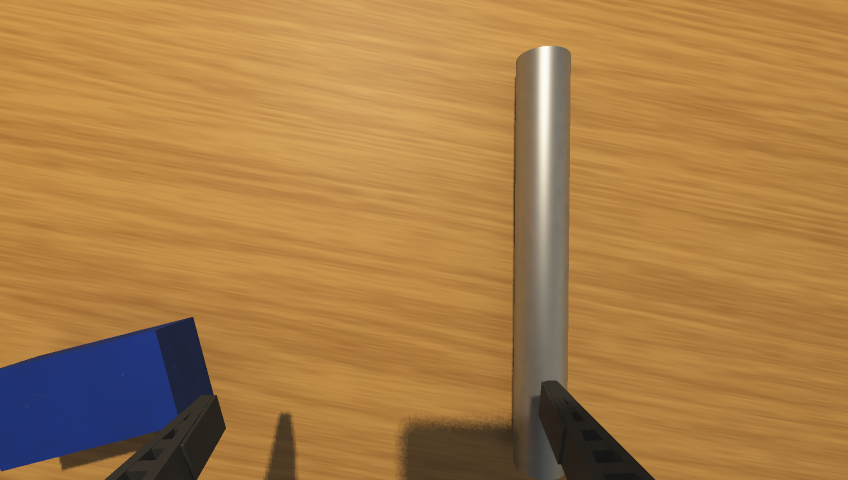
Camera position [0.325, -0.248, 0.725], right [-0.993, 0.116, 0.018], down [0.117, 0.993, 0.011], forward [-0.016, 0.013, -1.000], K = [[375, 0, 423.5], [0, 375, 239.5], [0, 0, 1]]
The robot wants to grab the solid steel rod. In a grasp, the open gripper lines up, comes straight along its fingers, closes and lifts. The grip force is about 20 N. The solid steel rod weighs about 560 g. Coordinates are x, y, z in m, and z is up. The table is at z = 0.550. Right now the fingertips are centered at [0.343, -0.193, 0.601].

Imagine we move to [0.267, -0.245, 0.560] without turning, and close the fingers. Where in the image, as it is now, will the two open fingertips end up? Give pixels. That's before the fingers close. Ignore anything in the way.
[429, 229] and [665, 221]

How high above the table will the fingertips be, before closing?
0.010 m

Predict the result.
It's held firmly, and lifts cleanly.
